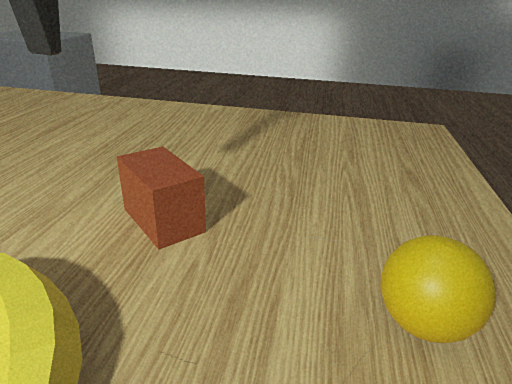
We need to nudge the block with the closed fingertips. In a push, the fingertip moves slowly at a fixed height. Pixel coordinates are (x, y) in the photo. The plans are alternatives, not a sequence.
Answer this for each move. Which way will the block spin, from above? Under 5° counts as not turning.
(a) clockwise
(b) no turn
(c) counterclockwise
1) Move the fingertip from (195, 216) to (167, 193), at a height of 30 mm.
b
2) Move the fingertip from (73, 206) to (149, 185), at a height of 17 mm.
a
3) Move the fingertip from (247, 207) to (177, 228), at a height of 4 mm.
a
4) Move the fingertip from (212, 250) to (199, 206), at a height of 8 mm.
c
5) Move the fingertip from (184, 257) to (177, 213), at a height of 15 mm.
c
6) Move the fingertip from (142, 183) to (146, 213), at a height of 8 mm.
c
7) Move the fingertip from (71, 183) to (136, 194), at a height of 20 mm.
a
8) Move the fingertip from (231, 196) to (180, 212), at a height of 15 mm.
a
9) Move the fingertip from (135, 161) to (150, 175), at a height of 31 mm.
b
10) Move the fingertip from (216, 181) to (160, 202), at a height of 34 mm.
a
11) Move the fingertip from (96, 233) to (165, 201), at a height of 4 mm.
a
